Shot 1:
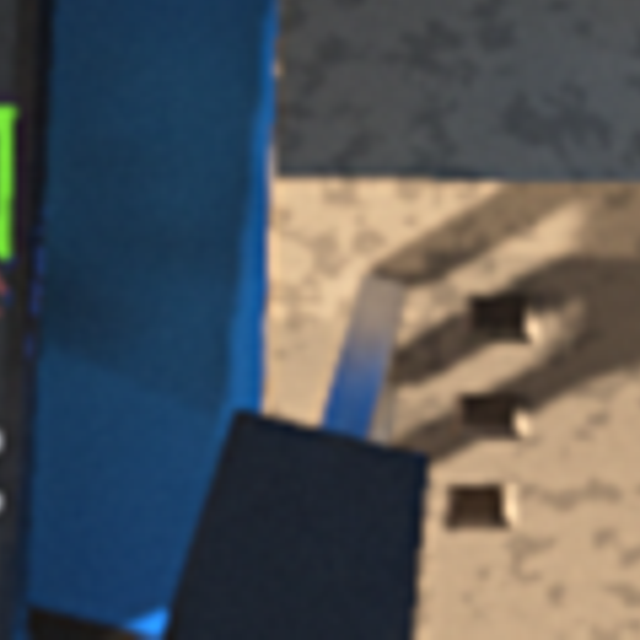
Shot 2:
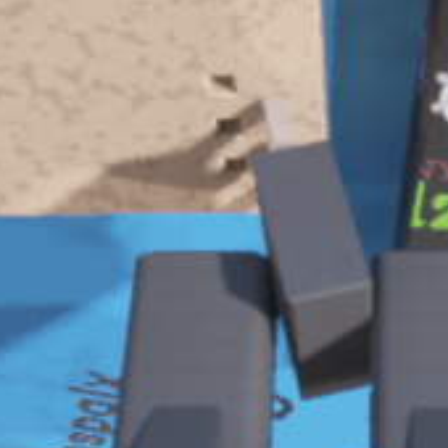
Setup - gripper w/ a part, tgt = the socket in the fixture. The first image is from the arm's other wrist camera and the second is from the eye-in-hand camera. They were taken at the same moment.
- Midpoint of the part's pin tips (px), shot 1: (376, 392)
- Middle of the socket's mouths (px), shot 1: (490, 415)
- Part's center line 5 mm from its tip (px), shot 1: (341, 526)
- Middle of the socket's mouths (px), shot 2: (228, 129)
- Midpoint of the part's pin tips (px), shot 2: (277, 145)
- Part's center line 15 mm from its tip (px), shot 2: (316, 287)
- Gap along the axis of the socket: 0.4 mm
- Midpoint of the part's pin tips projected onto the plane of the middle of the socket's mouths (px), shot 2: (278, 142)
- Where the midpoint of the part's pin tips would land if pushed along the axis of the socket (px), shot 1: (376, 383)

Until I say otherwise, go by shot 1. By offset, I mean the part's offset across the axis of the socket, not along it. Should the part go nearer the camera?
No

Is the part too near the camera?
Yes

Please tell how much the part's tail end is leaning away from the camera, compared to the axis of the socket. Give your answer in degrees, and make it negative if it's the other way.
-1

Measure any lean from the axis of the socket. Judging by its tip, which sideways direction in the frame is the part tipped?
Right

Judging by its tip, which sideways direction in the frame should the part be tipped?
Left

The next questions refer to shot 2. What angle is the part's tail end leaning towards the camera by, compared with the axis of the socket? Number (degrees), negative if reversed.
2

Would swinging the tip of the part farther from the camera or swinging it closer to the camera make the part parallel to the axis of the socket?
Closer
